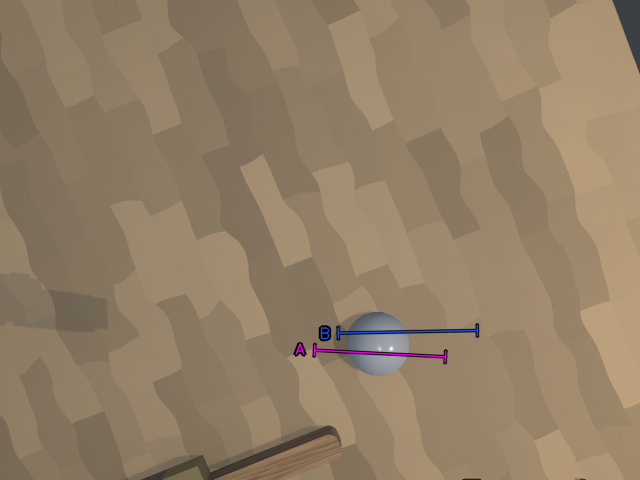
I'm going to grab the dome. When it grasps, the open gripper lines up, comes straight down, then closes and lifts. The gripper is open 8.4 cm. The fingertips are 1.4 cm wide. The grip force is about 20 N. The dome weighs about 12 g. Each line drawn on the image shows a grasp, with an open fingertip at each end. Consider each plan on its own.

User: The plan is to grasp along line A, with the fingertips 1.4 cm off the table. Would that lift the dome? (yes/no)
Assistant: no

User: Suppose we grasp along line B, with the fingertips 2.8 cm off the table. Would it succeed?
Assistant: No.
